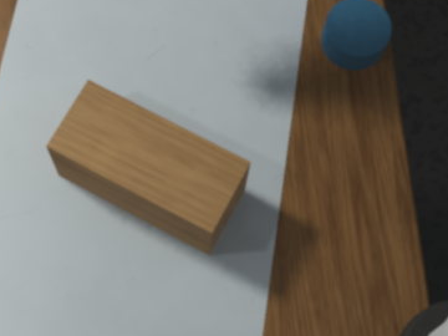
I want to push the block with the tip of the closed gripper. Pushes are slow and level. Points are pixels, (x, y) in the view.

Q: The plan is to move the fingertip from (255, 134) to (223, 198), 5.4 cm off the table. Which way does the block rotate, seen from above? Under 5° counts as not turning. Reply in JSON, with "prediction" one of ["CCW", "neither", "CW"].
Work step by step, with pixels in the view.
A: In the view, it goes mostly down.
The center of mass is at (149, 169). Projected to the push's height, it's at (148, 160).
The push's line passes right of the center of mass.
Pushing down, right of the center of mass, turns it clockwise.
Answer: {"prediction": "CW"}
